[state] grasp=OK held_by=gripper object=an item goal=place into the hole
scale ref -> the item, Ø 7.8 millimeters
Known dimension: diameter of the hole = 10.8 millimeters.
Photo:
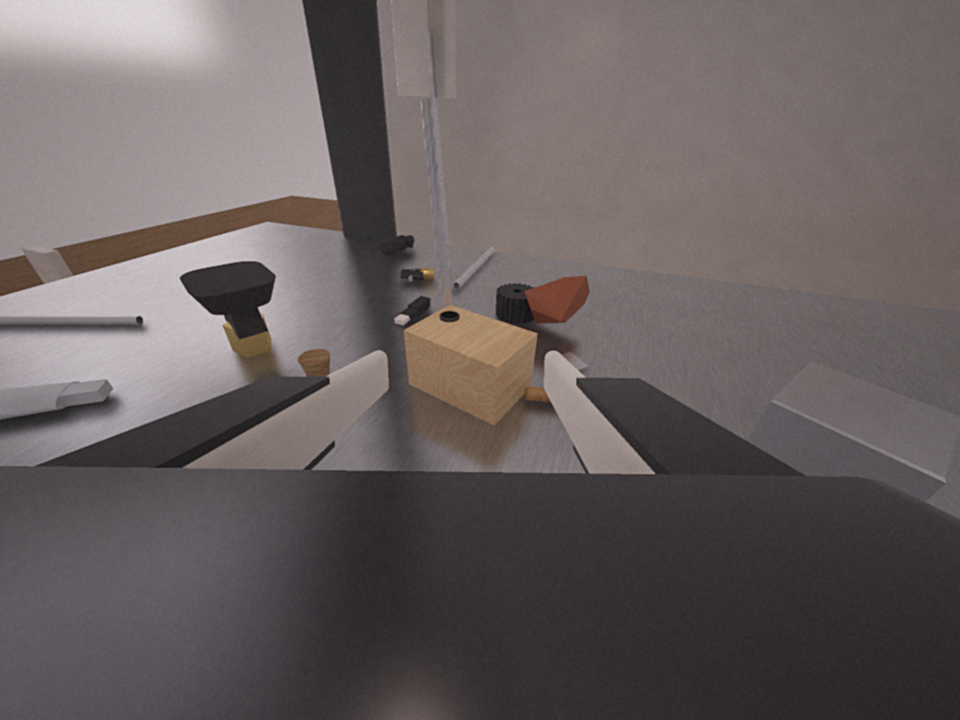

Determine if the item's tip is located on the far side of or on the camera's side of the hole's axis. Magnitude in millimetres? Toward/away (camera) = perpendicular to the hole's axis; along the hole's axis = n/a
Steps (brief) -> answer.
Tip at (447, 303), hole at (449, 314)
Gap along the axis ≈ 7.5 mm
Pushed straight in, it lands at (447, 313)
Its miss has a component of 1.0 px away from the camera
Scale that way ≈ 0.7 px/mm
Offset = 1.0 / 0.7 = 1.4 mm
So: Far side, 1.4 mm
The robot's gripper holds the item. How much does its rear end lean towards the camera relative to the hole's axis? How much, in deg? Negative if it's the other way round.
+2
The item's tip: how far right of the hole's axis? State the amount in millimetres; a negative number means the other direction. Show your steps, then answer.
Tip at (447, 303), hole at (449, 314)
Gap along the axis ≈ 7.5 mm
Pushed straight in, it lands at (447, 313)
Its miss has a component of 2.0 px left
Scale that way ≈ 1.56 px/mm
Offset = 2.0 / 1.56 = 1.3 mm
So: -1.3
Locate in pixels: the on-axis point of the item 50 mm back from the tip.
(439, 221)
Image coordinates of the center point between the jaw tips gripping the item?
(427, 97)
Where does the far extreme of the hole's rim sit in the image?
(449, 311)
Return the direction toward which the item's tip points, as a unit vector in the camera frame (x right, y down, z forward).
[0.03, 0.81, 0.59]
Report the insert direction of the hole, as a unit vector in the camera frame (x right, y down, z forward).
[-0.02, 0.83, 0.55]
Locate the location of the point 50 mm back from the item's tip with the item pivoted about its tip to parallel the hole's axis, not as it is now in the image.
(444, 220)
